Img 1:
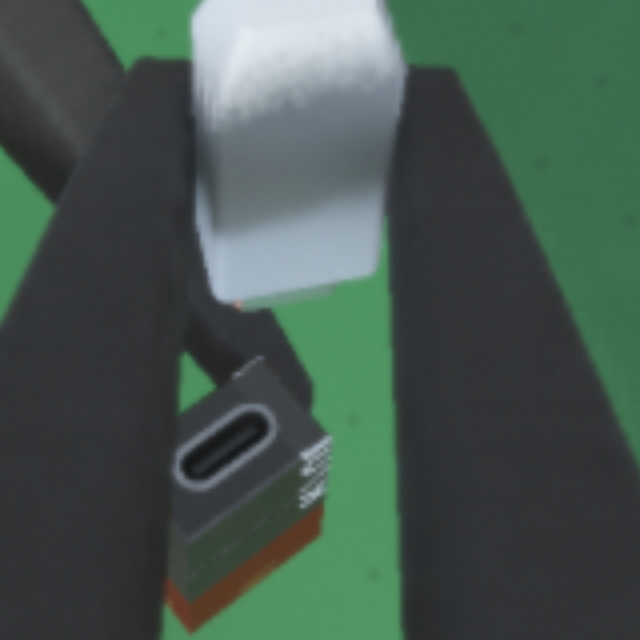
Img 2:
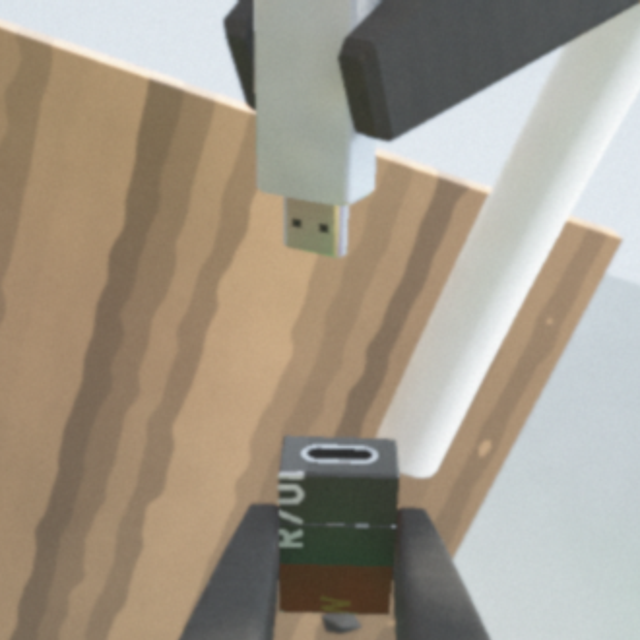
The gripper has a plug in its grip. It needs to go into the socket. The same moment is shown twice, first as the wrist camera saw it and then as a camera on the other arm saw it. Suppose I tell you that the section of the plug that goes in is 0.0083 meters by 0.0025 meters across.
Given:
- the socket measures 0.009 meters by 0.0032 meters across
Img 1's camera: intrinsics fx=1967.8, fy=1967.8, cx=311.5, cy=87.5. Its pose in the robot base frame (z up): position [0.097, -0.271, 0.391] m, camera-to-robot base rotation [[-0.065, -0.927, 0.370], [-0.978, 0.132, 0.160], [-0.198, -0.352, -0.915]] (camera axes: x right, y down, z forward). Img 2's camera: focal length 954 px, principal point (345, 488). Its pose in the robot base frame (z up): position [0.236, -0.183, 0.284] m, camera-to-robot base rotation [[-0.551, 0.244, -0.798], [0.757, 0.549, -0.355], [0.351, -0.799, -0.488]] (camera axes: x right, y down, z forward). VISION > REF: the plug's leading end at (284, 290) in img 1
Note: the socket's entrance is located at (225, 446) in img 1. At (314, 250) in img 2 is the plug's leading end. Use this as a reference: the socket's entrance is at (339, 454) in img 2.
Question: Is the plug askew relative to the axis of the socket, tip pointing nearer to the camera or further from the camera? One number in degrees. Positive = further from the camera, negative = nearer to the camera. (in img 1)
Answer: 0.0
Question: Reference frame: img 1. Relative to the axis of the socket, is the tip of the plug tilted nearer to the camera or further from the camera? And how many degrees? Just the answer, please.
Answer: 0.0°
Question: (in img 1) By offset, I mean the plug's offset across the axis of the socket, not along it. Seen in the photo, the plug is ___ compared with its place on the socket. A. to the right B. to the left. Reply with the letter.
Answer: A
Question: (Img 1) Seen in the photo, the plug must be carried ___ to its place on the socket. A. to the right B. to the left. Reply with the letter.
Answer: B
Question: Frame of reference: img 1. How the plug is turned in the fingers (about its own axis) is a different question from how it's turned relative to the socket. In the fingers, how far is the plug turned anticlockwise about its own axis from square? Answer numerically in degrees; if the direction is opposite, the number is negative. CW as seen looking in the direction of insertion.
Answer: 13.8
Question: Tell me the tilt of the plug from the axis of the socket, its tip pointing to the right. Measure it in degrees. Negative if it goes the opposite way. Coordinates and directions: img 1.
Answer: 0.0
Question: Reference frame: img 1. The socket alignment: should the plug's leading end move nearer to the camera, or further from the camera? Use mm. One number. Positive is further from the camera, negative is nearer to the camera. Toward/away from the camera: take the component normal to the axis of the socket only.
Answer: -0.9
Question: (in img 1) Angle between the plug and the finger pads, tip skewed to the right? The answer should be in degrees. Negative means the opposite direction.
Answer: -0.3
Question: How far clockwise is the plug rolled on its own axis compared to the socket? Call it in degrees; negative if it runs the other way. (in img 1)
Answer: 26.1
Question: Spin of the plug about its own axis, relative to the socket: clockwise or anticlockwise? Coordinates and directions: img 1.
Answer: Clockwise
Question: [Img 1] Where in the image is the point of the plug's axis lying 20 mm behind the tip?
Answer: (292, 150)
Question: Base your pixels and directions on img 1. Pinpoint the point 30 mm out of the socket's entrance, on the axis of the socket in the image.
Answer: (226, 283)
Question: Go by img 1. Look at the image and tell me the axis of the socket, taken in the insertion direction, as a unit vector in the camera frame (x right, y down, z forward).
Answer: [-0.04, 0.56, 0.83]
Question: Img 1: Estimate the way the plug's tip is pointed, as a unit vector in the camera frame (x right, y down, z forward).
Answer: [-0.04, 0.56, 0.83]
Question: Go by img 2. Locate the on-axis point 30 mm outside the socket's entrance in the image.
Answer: (347, 236)
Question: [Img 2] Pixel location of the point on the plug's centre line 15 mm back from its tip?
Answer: (316, 120)
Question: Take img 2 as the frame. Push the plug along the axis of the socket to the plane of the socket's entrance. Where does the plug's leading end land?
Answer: (311, 445)
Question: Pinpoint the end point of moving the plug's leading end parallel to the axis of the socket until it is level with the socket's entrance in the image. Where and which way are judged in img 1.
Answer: (275, 438)
